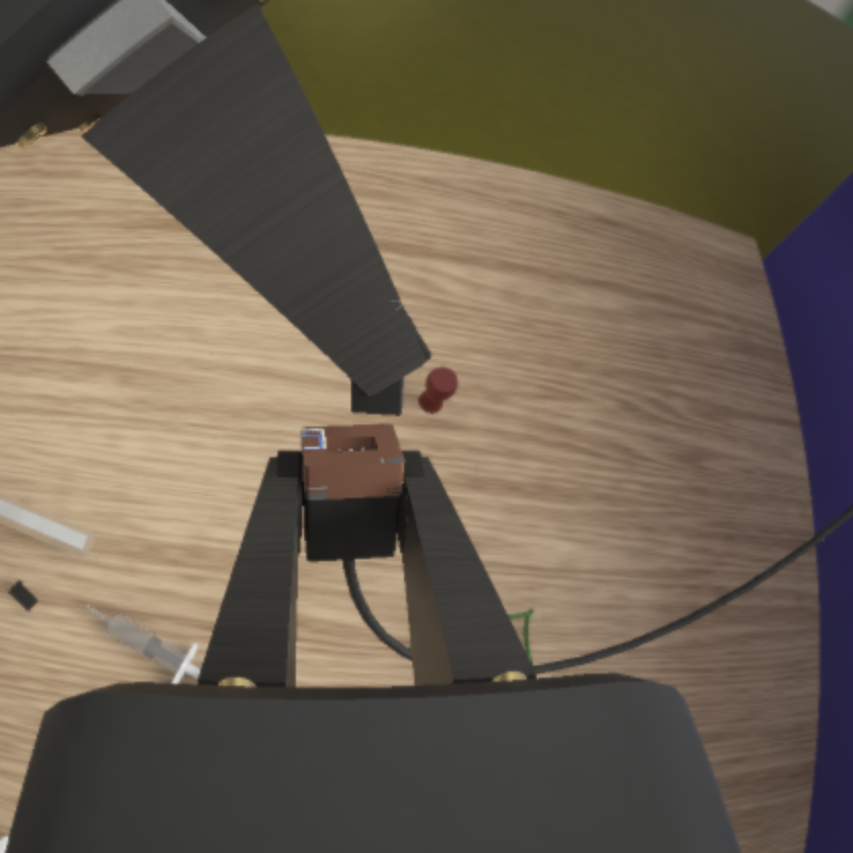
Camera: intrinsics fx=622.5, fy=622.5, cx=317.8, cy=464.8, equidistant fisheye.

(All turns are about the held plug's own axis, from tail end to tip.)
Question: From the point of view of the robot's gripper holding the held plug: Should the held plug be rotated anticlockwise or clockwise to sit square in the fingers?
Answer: Anticlockwise
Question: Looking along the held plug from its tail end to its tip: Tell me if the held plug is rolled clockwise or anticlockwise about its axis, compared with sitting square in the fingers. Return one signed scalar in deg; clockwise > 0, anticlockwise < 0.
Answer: 15
